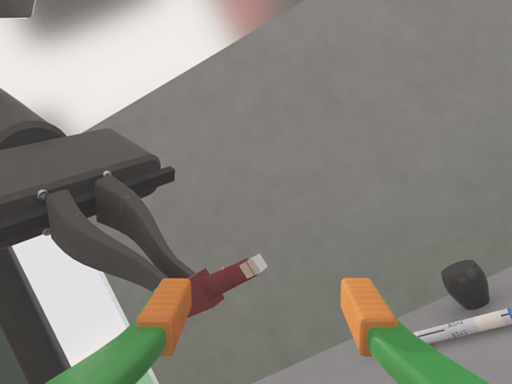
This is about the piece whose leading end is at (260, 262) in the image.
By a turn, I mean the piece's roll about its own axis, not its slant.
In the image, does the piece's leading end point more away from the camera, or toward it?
toward

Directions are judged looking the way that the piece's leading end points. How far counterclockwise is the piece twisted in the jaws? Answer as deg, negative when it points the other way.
-4

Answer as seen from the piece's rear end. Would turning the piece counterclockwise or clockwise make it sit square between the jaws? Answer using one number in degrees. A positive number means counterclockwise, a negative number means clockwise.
+4
